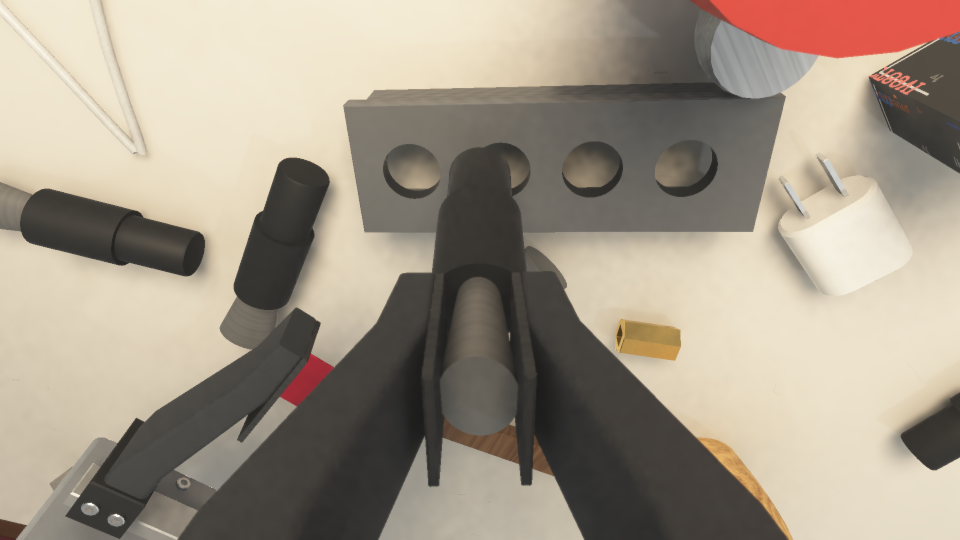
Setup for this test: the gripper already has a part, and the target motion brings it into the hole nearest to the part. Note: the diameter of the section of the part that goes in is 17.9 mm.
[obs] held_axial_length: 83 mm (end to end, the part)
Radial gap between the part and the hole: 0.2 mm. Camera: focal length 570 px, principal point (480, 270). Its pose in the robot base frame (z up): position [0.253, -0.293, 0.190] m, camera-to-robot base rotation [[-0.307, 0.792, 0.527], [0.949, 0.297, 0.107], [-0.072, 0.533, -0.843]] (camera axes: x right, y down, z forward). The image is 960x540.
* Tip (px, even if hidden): (479, 173)
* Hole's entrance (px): (500, 171)
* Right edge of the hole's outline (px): (530, 175)
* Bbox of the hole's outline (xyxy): [471, 142, 530, 197]
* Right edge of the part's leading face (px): (508, 176)
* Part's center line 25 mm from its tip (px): (479, 221)
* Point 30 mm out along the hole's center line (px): (496, 215)
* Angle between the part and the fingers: 13°
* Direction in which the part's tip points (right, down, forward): [0.00, -0.62, 0.78]
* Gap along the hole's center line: 9 mm
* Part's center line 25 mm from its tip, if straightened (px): (472, 211)
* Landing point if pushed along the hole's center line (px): (482, 161)
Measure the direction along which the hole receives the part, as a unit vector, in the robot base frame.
[0.00, 0.00, -1.00]
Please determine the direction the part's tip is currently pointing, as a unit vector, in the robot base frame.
[-0.08, -0.10, -0.99]
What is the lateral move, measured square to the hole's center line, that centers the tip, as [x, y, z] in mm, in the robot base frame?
[0.9, 6.5, 0.0]
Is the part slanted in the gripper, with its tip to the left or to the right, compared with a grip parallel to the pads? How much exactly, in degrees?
1° right
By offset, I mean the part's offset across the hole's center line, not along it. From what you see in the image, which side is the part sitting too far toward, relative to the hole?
The left
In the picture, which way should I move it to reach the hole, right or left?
right
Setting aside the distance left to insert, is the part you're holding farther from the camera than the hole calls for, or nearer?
Nearer
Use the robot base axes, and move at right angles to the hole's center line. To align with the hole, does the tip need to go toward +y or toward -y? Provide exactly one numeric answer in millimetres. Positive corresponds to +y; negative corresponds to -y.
6
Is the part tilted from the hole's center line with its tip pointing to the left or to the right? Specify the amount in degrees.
5° left
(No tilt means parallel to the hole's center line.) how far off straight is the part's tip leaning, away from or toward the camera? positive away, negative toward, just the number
-6°
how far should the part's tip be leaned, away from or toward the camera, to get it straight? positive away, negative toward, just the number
+6°
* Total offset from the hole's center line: 7 mm
